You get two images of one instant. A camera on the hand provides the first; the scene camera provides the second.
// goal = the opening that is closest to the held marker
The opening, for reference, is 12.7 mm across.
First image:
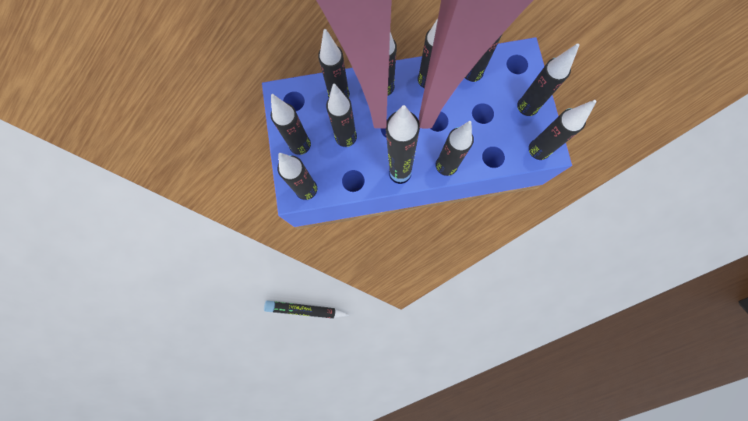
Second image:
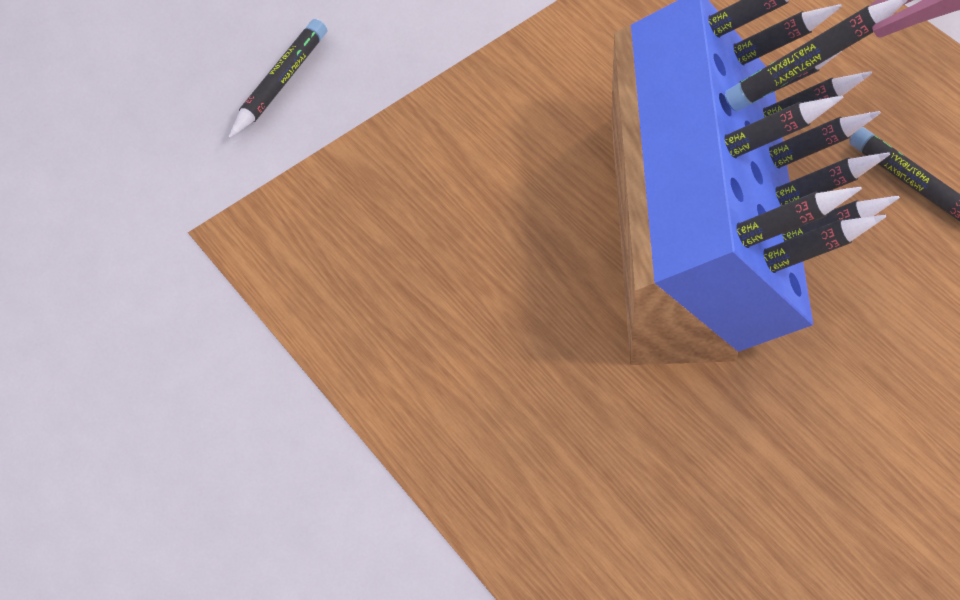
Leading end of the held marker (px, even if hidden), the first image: (400, 171)
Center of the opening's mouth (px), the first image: (400, 173)
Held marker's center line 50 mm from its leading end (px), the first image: (401, 148)
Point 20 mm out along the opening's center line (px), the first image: (402, 161)
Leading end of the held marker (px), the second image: (730, 102)
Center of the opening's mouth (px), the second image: (725, 104)
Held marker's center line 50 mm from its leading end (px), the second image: (818, 49)
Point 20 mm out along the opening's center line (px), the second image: (761, 87)
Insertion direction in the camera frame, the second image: [-0.79, 0.33, 0.51]
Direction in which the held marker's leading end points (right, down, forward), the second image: [-0.73, 0.42, 0.54]
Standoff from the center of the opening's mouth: 3.2 mm
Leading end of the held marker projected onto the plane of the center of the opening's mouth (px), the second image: (725, 104)
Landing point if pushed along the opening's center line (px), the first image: (400, 172)
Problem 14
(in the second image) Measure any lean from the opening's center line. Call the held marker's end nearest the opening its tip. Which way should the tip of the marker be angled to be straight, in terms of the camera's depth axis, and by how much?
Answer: Toward the camera, 2°
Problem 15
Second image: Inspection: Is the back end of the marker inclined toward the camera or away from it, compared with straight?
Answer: The back end is inclined 2° toward the camera.
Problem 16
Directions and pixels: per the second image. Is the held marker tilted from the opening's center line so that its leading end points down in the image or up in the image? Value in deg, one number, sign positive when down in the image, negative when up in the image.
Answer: 6
